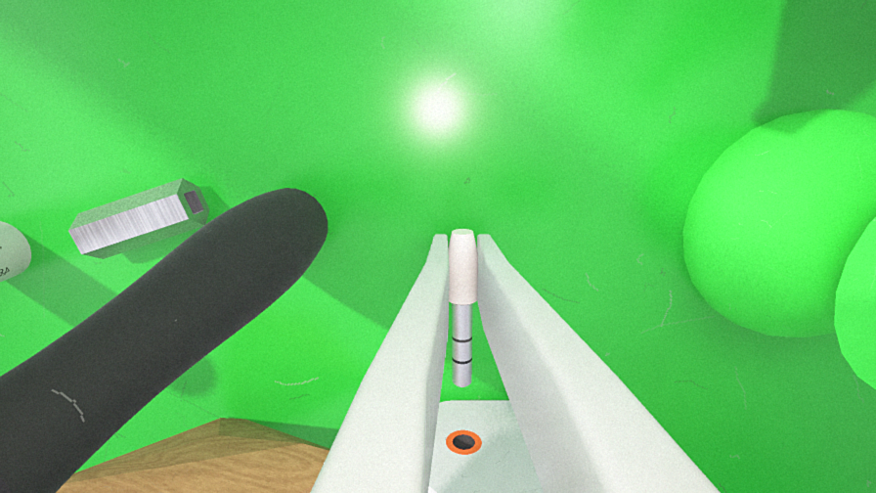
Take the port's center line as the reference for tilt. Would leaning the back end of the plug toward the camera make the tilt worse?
Yes
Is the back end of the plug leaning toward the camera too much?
Yes
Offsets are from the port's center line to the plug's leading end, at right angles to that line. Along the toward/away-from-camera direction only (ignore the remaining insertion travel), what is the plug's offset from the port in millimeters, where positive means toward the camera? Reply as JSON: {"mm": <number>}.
{"mm": -11.2}
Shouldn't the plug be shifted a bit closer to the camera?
Yes
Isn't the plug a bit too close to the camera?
No
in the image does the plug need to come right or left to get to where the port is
right
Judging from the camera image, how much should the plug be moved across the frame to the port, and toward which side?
0.8 mm toward the right
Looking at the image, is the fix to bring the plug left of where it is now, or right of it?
The fix is to bring it right.
